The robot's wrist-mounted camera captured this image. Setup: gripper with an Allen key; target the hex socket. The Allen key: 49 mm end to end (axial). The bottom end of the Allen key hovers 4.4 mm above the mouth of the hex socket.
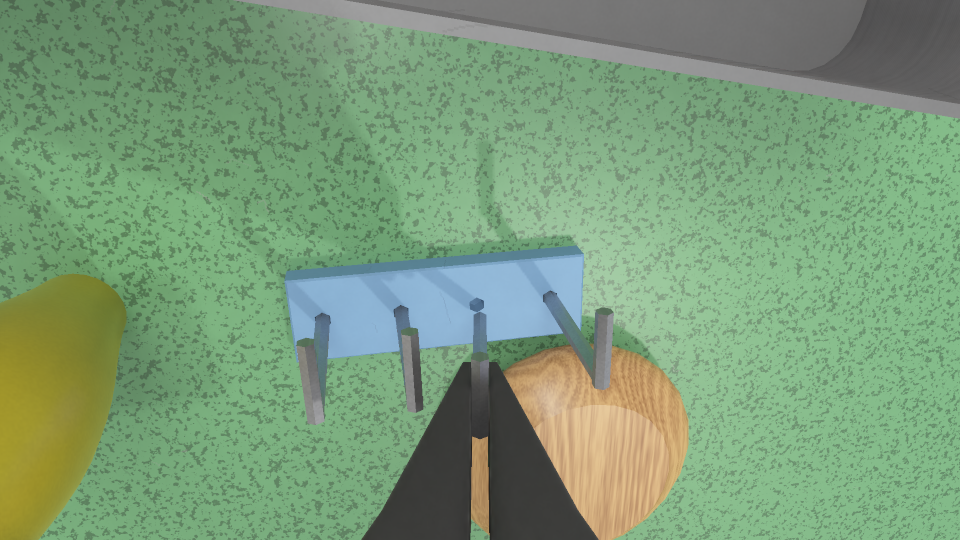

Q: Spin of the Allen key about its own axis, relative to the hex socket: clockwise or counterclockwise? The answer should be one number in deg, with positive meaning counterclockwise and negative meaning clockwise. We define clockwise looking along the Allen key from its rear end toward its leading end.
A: -1
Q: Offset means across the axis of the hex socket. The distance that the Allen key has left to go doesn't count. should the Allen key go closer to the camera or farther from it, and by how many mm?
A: closer to the camera, 1.6 mm
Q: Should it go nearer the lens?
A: Yes
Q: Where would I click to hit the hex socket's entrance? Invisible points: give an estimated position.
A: (476, 305)
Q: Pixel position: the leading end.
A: (480, 317)
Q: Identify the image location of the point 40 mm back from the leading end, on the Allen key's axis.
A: (480, 404)
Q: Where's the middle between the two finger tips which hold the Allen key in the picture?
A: (480, 391)
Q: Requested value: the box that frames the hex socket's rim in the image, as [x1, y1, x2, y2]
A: [469, 297, 484, 312]
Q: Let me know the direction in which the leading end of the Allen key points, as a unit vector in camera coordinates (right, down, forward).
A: [0.00, -0.41, 0.91]
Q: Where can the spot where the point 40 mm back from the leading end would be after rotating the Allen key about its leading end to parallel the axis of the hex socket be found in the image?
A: (511, 399)
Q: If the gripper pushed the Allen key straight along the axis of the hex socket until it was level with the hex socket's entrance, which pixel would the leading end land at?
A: (477, 310)
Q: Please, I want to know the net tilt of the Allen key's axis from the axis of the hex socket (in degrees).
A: 10 deg
